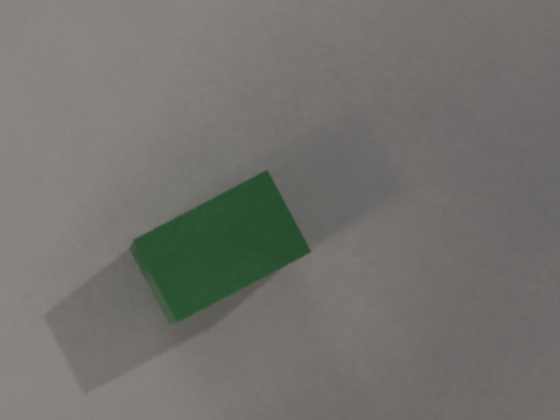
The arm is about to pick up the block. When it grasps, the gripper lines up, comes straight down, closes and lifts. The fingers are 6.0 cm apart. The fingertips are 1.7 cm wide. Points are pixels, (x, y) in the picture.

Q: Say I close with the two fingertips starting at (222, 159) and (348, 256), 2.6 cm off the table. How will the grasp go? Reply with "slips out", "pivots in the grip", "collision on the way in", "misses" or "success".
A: slips out
